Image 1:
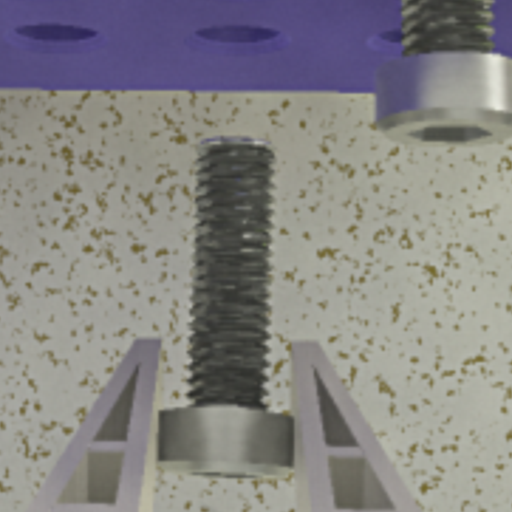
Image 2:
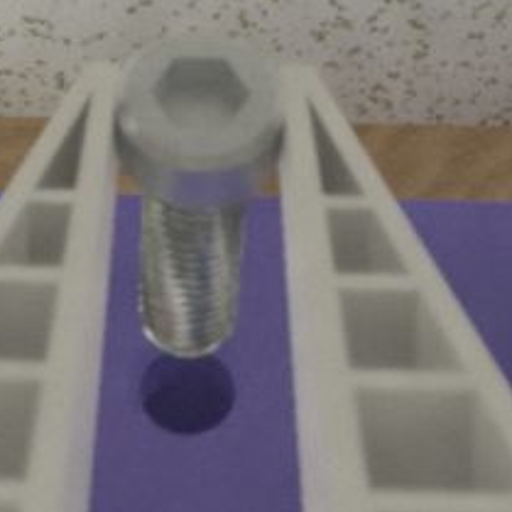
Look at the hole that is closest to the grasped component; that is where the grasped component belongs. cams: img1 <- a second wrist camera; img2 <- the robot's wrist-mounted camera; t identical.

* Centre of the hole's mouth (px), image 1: [237, 41]
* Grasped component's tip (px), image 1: [236, 146]
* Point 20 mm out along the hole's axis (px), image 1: [235, 246]
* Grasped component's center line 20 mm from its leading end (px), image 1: [228, 357]
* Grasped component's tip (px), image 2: [187, 316]
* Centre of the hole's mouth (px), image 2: [187, 384]
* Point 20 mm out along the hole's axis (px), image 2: [188, 247]
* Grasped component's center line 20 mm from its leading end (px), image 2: [195, 177]
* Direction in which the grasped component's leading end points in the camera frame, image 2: [0.00, 0.71, 0.70]
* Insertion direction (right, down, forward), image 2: [0.03, 0.74, 0.67]
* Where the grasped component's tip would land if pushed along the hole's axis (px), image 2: [187, 384]
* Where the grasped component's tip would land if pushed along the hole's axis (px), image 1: [237, 41]
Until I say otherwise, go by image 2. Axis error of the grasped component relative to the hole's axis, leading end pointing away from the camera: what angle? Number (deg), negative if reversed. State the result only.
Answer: 3
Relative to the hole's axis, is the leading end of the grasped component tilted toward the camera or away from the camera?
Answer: Away
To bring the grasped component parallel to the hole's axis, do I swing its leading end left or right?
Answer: Right
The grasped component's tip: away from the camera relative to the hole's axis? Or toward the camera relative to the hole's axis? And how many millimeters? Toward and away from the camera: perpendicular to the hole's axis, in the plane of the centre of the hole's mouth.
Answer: 0 mm
